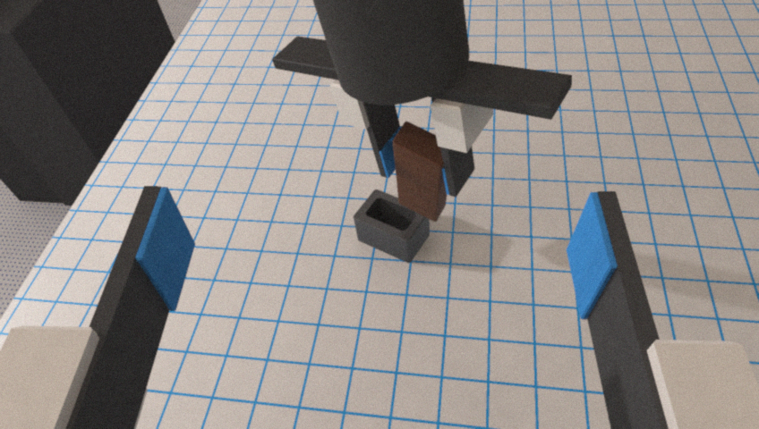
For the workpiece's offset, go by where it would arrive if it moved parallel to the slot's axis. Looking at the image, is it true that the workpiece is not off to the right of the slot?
No

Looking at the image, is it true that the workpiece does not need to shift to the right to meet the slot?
Yes

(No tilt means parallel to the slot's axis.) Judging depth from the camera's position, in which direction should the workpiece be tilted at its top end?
Away from the camera's position

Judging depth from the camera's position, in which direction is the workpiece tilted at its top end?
Toward the camera's position

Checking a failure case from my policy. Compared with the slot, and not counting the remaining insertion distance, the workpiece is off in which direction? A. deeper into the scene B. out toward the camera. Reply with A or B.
B
